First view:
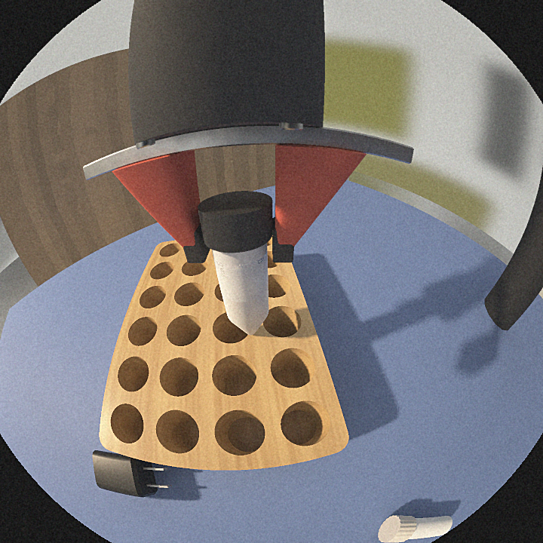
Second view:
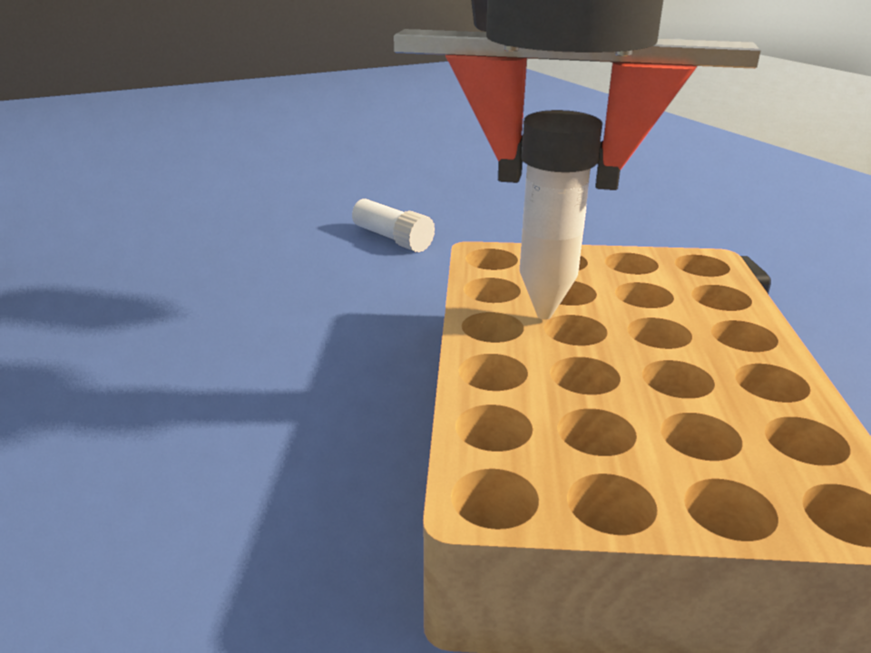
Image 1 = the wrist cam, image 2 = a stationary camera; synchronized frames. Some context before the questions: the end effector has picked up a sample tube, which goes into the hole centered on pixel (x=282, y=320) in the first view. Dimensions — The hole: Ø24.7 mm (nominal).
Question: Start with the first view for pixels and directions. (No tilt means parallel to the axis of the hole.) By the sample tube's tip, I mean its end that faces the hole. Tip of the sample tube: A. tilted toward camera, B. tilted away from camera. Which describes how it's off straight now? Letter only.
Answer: A
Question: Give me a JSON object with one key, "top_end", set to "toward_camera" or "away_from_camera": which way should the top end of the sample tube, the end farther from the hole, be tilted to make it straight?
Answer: {"top_end": "toward_camera"}
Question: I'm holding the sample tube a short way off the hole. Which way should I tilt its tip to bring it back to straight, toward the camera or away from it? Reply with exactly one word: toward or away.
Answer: away
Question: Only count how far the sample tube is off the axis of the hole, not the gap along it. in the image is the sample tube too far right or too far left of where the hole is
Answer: too far left
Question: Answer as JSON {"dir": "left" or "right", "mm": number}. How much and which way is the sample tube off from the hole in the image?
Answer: {"dir": "left", "mm": 19.6}
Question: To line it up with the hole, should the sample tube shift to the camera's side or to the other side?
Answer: the other side
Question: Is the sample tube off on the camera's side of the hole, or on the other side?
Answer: the camera's side
